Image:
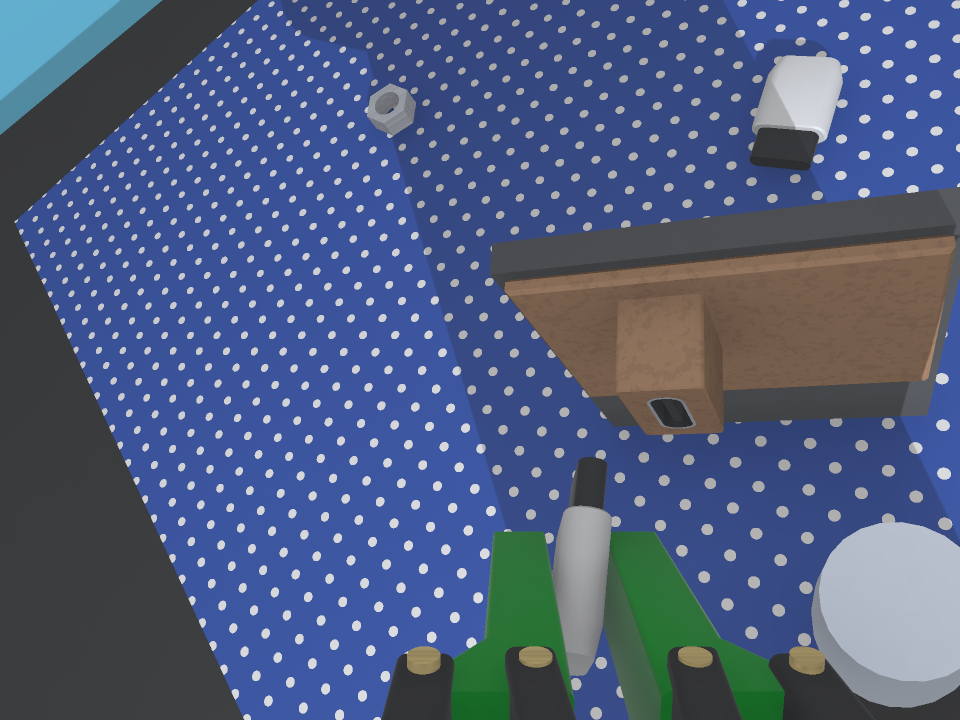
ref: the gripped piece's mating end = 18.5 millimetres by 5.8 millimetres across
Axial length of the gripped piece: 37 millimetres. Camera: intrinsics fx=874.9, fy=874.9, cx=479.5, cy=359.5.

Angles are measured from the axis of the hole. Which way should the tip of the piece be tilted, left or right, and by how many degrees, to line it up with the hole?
Left, 3 degrees
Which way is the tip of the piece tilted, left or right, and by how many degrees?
Right, 3 degrees
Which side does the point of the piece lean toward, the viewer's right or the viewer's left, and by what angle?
The viewer's right, 3°
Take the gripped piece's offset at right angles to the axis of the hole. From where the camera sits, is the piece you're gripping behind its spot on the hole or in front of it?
Behind
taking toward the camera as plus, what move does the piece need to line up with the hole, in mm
+1 mm
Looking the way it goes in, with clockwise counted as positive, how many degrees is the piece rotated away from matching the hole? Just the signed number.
+21
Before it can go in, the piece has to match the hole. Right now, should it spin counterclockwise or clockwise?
counterclockwise
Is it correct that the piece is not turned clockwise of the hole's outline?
No
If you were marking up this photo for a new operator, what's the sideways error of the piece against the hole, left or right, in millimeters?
Left, 16 mm
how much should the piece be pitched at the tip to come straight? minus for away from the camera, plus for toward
+10°
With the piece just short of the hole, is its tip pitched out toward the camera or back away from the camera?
Back away from the camera
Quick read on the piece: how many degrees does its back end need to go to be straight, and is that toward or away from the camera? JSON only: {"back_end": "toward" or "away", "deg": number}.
{"back_end": "away", "deg": 10}
